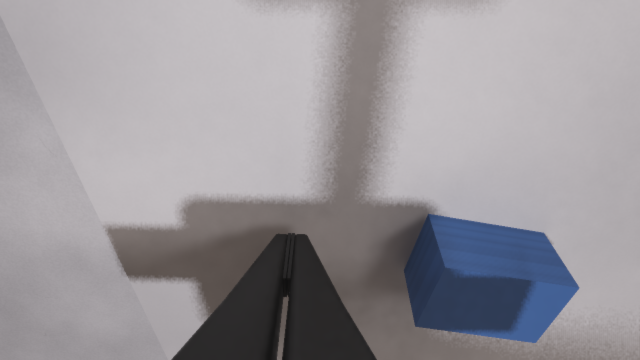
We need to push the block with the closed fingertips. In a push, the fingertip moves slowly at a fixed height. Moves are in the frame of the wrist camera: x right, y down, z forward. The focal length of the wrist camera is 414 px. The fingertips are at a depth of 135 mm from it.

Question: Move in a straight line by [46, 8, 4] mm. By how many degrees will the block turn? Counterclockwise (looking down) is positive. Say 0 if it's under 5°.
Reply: 0

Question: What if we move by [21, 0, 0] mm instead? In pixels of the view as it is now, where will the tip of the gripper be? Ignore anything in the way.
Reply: [356, 241]
